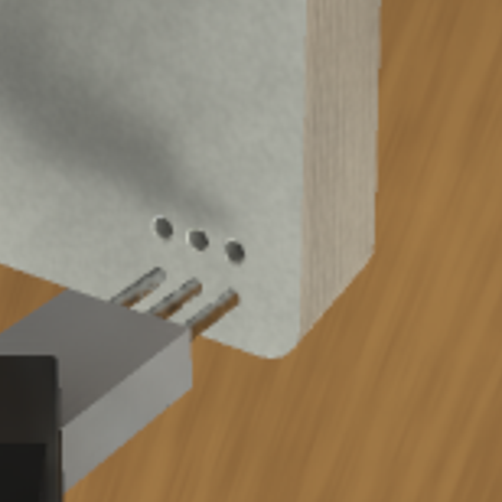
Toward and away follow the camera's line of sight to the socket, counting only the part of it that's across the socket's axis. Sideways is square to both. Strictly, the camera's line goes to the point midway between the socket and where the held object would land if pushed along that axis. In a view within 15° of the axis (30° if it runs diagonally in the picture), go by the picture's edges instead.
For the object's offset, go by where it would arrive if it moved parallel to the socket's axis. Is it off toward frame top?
No
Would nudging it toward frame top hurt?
No
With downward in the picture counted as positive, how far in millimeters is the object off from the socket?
+2.5 mm
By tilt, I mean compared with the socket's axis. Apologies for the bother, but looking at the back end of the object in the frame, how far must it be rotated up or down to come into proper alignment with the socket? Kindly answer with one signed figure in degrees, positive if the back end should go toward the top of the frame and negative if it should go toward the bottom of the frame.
-5°
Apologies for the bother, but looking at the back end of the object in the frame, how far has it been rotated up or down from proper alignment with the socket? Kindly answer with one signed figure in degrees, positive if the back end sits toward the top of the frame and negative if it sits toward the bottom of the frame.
+5°
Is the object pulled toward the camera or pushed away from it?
pulled
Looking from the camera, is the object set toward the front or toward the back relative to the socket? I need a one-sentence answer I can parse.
It is set toward the front.
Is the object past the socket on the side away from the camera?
No
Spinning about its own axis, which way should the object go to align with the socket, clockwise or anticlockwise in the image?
It should go clockwise.
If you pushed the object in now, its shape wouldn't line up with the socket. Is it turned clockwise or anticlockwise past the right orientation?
It's turned anticlockwise past it.
